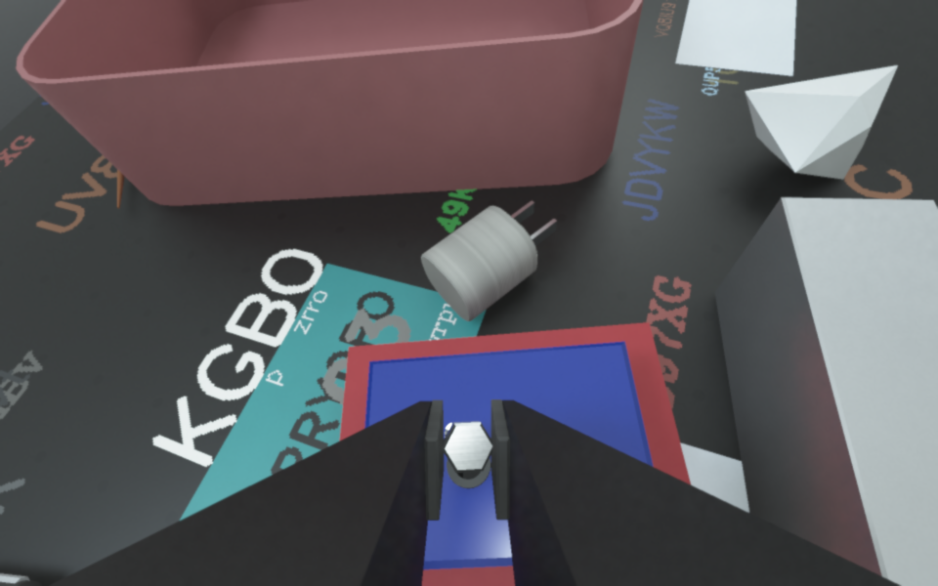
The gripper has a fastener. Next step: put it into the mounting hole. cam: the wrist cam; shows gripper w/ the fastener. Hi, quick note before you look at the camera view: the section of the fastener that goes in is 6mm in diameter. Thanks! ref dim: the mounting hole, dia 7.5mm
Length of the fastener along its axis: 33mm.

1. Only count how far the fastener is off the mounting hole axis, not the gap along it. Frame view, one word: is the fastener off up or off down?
up

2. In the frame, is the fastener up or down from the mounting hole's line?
It's up from the line in the frame.

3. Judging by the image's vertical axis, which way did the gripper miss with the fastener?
Up

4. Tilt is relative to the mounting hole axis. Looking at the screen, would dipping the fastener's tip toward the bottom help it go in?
Yes

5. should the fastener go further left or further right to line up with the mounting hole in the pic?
further right

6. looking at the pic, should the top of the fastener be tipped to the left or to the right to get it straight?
left

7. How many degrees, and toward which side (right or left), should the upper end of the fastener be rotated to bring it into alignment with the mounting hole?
12° to the left

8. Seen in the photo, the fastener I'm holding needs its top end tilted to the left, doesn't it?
Yes
